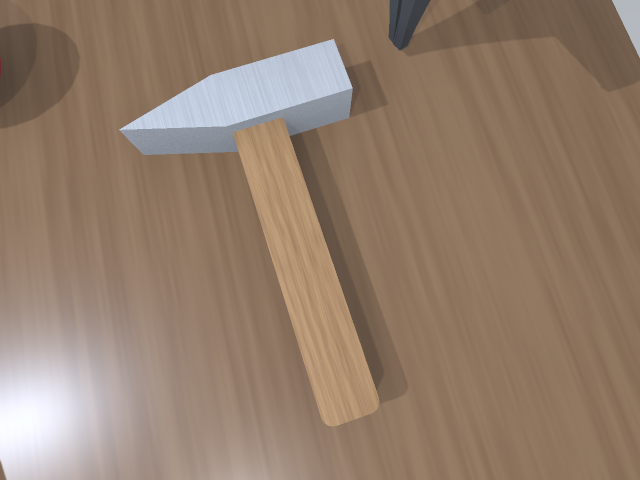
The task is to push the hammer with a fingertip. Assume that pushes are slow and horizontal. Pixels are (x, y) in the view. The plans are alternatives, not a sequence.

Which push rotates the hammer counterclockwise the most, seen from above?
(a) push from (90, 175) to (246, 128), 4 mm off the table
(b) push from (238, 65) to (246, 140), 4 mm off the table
(b)
